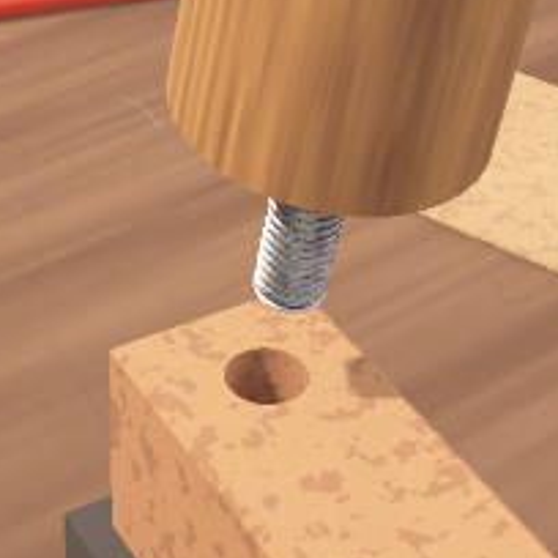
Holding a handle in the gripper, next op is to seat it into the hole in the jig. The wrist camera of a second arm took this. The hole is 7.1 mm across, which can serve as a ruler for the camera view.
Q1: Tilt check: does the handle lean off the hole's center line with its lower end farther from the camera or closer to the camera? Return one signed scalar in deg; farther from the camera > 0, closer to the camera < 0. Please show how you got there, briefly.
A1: If it were straight, the handle would be seen about 52° from end-on
It's seen about 48° from end-on
Its back end leans 52 - 48 = 4° closer to the camera, so its lower end points farther from the camera
=> 4
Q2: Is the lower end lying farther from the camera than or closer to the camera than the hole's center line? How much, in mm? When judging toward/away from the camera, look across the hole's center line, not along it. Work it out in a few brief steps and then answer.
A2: Lower end at (287, 289), hole at (266, 375)
Gap along the axis ≈ 10.1 mm
Pushed straight in, it lands at (283, 386)
Its miss has a component of 10.1 px closer to the camera
Scale that way ≈ 8.07 px/mm
Offset = 10.1 / 8.07 = 1.3 mm
=> closer, 1.3 mm
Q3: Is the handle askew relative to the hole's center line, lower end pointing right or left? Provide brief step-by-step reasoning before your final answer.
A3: Lower end at (287, 289)
20 mm back along its center line: (333, 92)
If it were straight, that would be at (296, 77)
The difference has a component of 37.5 px right
At about 13.46 px/mm, that's 37.5 / 13.46 = 2.8 mm
Its back end leans asin(2.8 / 20) = 8° that way, so its lower end points left
=> left
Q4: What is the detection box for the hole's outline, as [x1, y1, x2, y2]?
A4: [224, 348, 309, 404]
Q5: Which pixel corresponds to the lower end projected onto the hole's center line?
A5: (270, 278)
